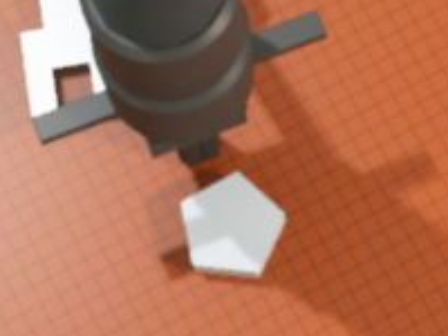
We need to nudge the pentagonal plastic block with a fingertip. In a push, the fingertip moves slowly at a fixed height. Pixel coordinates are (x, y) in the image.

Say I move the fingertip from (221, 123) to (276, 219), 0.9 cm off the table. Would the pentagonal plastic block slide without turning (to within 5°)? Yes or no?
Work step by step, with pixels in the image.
In the image, it goes mostly down.
The center of mass is at (231, 228).
The push's line passes right of the center of mass.
Pushing down, right of the center of mass, turns it clockwise.
Answer: No
